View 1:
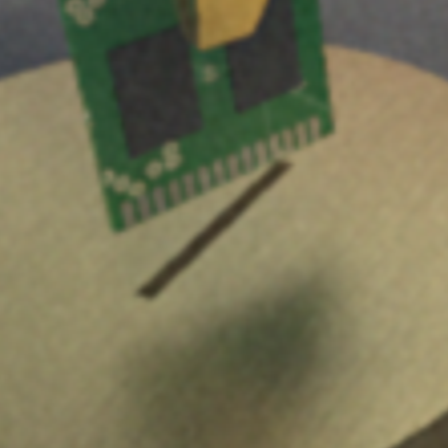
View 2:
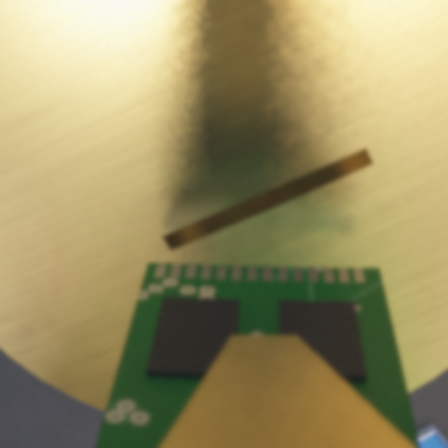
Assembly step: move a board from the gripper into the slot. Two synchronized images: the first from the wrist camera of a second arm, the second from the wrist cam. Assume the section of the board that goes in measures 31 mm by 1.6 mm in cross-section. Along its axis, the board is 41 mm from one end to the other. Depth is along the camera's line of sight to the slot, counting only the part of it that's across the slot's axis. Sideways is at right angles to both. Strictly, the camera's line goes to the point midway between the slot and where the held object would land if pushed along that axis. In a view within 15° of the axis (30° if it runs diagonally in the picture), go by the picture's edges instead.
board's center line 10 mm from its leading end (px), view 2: (262, 311)
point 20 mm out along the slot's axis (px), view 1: (209, 98)
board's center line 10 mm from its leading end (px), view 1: (218, 114)
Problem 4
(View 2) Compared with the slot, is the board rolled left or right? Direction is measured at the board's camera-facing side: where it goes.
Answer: right
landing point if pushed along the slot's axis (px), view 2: (260, 231)
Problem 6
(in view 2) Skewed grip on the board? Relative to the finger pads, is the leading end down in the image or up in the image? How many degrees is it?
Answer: down, 2°
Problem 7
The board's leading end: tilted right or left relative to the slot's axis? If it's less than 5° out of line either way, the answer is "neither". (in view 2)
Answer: neither
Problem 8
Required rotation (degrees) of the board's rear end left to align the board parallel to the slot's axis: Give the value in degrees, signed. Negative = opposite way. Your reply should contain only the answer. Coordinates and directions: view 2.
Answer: -3
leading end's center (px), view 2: (263, 270)
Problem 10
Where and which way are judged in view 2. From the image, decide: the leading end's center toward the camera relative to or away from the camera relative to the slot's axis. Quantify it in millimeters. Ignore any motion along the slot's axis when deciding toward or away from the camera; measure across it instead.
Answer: away, 4.8 mm
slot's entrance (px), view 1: (220, 224)
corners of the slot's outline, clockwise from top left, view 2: (161, 236), (366, 147), (373, 164), (170, 251)
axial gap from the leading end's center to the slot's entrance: 10.4 mm
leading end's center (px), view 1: (229, 179)
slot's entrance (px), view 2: (266, 201)
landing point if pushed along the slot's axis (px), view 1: (234, 243)
